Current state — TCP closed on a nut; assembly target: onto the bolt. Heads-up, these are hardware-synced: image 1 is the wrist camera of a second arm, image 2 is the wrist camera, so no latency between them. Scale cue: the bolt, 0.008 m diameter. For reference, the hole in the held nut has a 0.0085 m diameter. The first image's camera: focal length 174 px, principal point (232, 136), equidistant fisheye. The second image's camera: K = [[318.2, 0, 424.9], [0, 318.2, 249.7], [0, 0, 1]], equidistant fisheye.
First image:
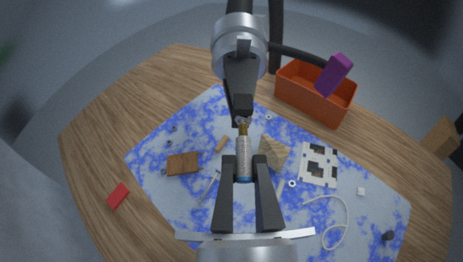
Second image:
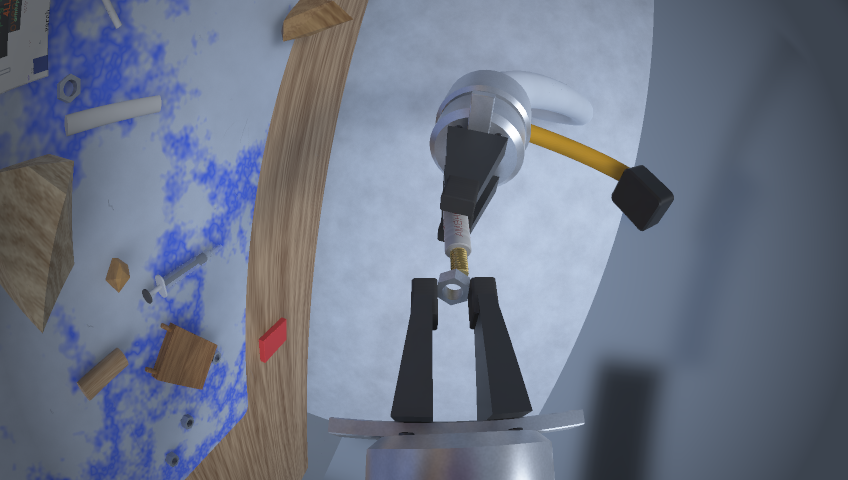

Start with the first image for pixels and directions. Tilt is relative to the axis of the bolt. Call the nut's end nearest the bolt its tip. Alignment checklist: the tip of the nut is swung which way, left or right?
left
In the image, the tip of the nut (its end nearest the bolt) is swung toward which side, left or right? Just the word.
left
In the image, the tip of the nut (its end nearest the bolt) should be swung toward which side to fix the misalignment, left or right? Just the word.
right
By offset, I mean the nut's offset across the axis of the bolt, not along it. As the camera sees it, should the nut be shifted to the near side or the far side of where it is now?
the near side
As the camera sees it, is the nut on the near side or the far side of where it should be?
the far side
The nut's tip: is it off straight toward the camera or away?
Toward, by 12°.
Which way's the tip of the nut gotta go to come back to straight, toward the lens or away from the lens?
Away
